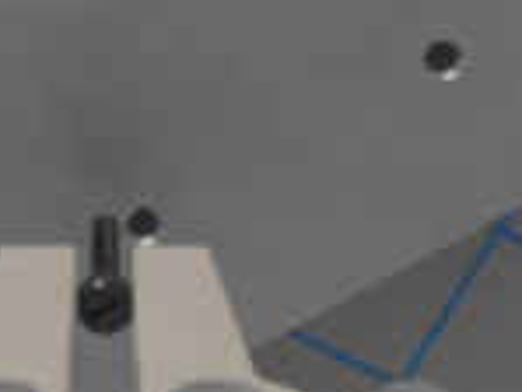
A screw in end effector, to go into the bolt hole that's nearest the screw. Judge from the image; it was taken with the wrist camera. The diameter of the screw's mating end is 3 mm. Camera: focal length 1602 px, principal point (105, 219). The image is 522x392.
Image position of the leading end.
(105, 224)
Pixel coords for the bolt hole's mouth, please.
(143, 225)
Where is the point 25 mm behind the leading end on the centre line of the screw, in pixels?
(105, 305)
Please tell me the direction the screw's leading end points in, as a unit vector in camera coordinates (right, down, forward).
[0.00, -0.31, 0.95]
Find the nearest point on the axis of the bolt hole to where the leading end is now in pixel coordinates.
(144, 243)
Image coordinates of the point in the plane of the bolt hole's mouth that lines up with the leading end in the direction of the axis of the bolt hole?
(105, 207)
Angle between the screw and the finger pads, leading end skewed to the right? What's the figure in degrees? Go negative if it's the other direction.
0
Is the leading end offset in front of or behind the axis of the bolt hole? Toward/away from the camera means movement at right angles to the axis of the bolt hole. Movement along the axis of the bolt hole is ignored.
In front
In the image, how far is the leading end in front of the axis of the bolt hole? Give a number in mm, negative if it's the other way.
2.4
